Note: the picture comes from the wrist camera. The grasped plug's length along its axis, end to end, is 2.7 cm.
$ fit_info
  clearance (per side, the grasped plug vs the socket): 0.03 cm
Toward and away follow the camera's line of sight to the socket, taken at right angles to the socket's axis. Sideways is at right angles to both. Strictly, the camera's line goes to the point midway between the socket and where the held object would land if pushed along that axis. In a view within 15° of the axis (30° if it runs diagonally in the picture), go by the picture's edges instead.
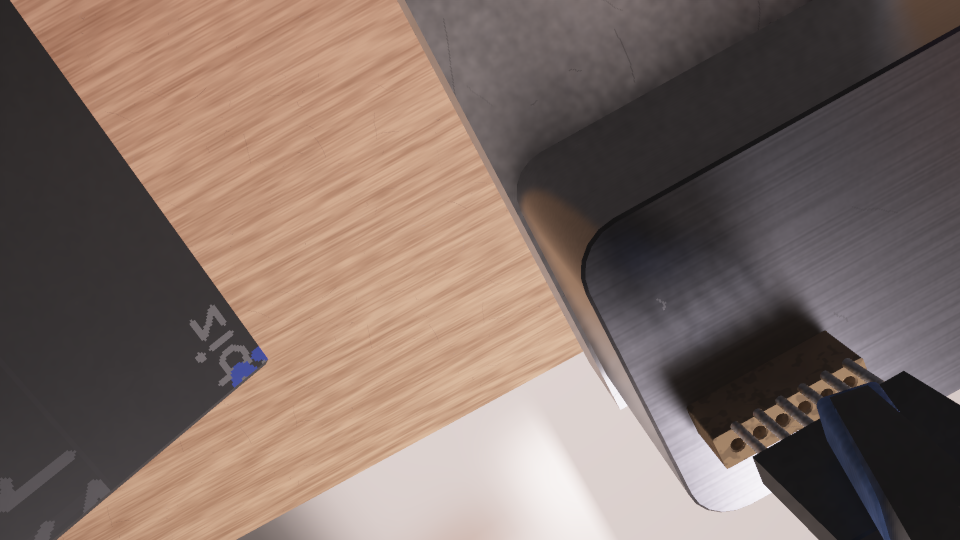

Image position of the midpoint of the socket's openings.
[793, 414]
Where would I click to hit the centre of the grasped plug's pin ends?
[791, 394]
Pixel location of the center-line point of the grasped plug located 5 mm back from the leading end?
[812, 411]
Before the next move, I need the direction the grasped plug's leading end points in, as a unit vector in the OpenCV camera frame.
[-0.23, -0.31, 0.92]
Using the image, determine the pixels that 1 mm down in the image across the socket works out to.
7.4
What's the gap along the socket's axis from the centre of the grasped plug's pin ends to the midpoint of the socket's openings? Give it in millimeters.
0.8 mm
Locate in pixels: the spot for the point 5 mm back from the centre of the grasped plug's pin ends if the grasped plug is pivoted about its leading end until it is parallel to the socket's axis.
[810, 412]
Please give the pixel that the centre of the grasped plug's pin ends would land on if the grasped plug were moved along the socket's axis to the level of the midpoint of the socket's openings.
[788, 391]
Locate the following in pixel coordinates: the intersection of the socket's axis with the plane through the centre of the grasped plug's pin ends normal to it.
[796, 416]
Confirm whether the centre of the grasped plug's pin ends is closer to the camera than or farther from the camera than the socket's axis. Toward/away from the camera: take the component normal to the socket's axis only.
Closer
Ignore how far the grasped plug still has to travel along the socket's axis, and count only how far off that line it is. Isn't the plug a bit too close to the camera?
Yes
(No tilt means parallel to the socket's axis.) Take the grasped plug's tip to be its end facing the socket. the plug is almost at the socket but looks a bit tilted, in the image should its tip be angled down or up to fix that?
its tip should be angled up.
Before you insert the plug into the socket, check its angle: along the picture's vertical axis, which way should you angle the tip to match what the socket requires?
Up
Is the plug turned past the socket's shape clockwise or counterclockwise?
clockwise
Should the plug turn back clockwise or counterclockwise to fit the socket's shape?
counterclockwise
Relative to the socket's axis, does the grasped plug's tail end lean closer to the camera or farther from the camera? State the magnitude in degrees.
1° farther
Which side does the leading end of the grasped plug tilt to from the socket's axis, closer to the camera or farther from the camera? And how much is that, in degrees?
1° closer
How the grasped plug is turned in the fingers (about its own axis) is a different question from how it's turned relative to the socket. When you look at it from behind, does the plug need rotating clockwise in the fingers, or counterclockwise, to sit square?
clockwise
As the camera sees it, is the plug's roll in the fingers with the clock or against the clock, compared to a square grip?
against the clock
